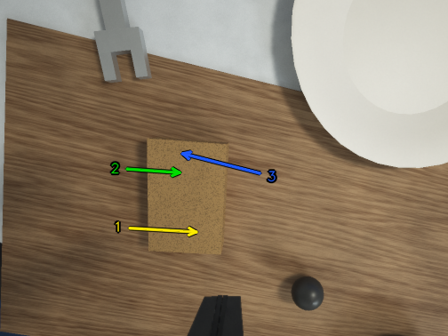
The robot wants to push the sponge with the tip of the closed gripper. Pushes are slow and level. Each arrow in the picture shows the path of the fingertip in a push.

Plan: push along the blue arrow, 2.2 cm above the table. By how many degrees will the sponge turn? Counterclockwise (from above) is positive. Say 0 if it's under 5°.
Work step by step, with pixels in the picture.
The push goes from [259, 173] to [182, 153].
In the picture, it goes mostly left.
The center of mass is at [189, 195].
The push's line passes above the center of mass.
Pushing left, above the center of mass, turns it counterclockwise.
Answer: 34
